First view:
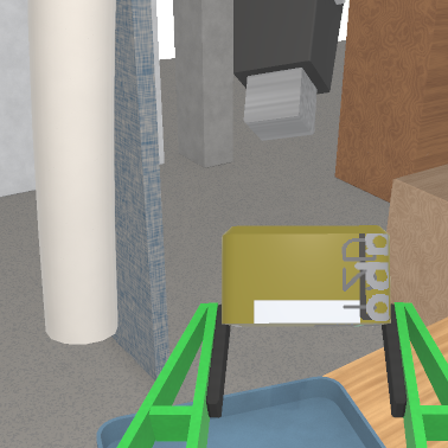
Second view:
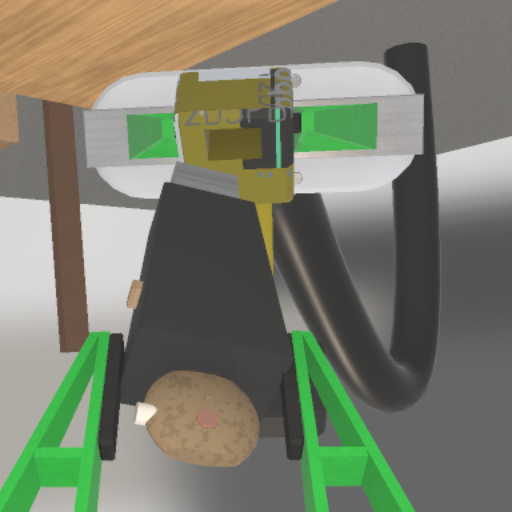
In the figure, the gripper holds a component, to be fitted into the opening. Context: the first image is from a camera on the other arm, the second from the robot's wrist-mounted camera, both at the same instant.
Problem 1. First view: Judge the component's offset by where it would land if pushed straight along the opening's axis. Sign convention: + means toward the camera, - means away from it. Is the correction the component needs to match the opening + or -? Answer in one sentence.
The correction is +.
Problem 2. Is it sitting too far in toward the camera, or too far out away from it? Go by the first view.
Too far out away from it
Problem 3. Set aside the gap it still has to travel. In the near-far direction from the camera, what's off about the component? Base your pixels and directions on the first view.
It's too far from the camera.
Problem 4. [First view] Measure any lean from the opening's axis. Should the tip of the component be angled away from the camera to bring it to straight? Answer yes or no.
yes
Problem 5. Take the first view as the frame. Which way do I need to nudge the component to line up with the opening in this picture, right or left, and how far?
Right, 5.1 mm
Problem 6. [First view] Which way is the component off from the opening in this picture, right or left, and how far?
Left, 5.1 mm
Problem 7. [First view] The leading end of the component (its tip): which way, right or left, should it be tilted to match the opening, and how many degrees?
Right, 3.8°
